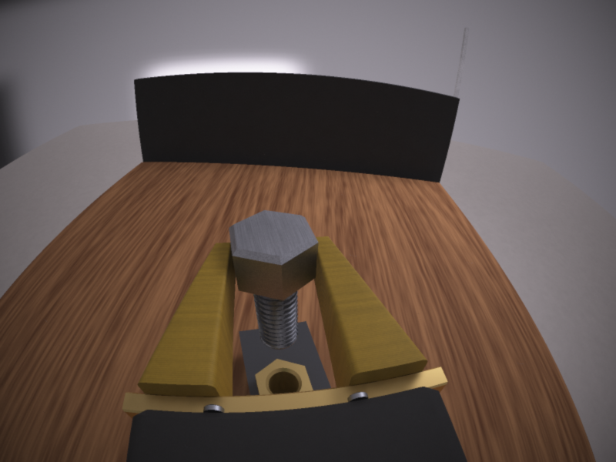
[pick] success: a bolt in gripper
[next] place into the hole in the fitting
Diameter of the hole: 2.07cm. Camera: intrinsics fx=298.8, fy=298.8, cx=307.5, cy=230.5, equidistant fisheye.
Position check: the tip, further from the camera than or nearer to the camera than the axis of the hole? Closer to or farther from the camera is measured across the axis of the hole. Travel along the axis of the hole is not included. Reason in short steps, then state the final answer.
Tip at [278, 334], hole at [283, 382]
Gap along the axis ≈ 61.9 mm
Pushed straight in, it lands at [279, 387]
Its miss has a component of 4.5 px nearer to the camera
Scale that way ≈ 1.27 px/mm
Offset = 4.5 / 1.27 = 3.5 mm
Answer: nearer

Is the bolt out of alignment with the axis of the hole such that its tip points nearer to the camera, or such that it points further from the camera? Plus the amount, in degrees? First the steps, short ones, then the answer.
Tip at [278, 334]
50 mm back along its center line: [273, 260]
If it were straight, that would be at [279, 260]
The difference has a component of 0.3 px nearer to the camera
At about 1.59 px/mm, that's 0.3 / 1.59 = 0.2 mm
Its top leans asin(0.2 / 50) = 0° that way
Answer: 0°

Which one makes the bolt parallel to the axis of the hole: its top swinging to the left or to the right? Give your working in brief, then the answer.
Tip at [278, 334]
50 mm back along its center line: [273, 260]
If it were straight, that would be at [279, 260]
The difference has a component of 6.6 px to the left
At about 2.49 px/mm, that's 6.6 / 2.49 = 2.7 mm
Its top leans asin(2.7 / 50) = 3° that way, so its tip points to the right
Answer: right

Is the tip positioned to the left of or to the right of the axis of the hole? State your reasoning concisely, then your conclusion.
Tip at [278, 334], hole at [283, 382]
Gap along the axis ≈ 61.9 mm
Pushed straight in, it lands at [279, 387]
Its miss has a component of 4.5 px to the left
Scale that way ≈ 1.49 px/mm
Offset = 4.5 / 1.49 = 3.0 mm
Answer: left
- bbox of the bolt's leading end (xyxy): [261, 321, 296, 349]
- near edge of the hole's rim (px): [283, 396]
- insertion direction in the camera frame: [-0.07, 0.83, 0.55]
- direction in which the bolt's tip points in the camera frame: [-0.02, 0.83, 0.56]
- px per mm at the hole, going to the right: 1.5
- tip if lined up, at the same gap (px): [284, 329]
